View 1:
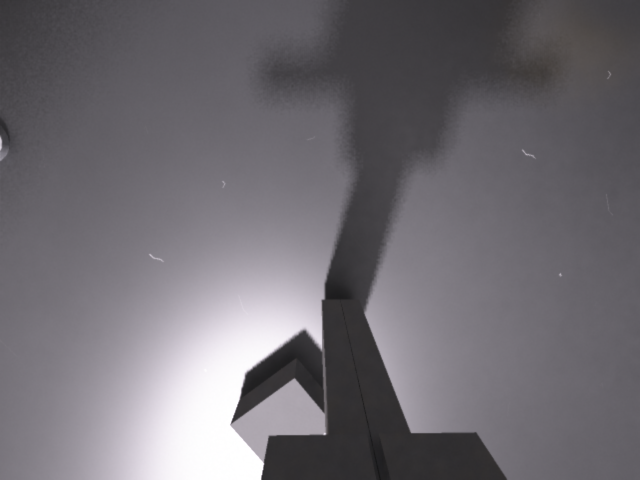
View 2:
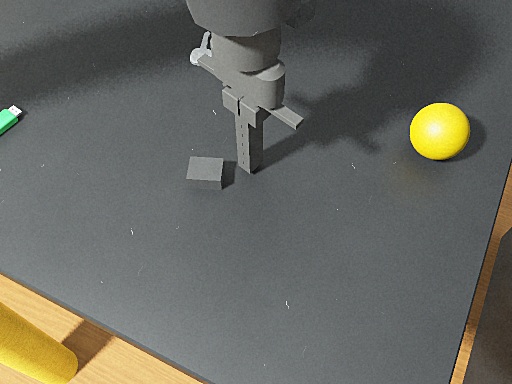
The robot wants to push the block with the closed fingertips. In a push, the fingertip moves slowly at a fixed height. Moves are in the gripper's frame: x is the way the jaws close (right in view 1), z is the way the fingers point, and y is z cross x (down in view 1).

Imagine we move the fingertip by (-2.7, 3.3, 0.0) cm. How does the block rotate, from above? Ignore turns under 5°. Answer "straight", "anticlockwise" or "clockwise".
anticlockwise
